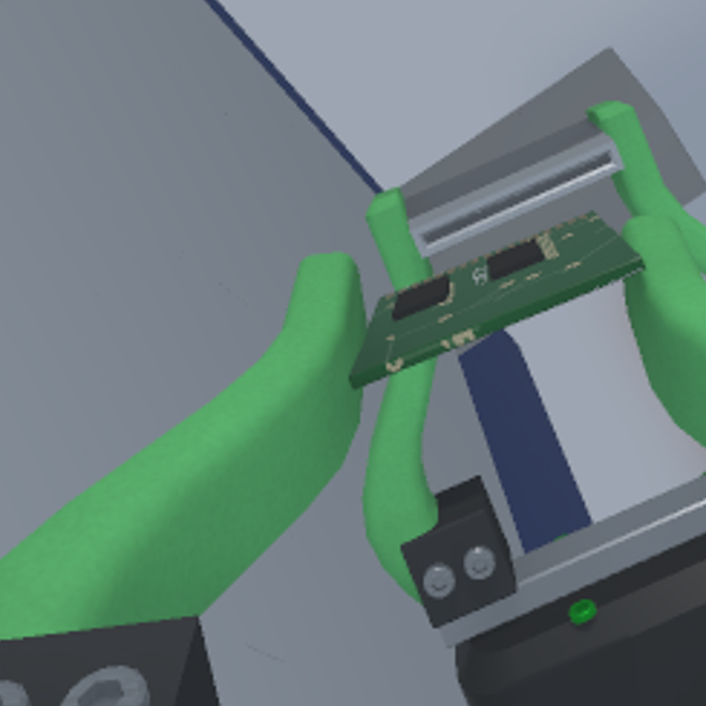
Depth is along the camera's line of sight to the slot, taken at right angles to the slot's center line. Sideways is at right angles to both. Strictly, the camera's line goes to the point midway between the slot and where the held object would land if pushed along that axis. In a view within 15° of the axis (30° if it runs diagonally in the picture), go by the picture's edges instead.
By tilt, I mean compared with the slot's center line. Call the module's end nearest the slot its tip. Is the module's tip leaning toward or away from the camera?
It's leaning away from the camera.
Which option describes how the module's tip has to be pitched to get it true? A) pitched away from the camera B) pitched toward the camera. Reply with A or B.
B
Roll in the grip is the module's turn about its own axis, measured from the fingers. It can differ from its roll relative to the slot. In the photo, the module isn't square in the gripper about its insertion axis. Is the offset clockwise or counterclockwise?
Counterclockwise
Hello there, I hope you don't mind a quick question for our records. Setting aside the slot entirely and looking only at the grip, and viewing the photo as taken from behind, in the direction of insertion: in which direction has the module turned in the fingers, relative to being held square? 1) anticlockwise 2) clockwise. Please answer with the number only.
1
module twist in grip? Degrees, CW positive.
-15°
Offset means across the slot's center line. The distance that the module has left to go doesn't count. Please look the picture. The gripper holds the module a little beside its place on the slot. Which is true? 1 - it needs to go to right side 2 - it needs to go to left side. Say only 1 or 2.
1
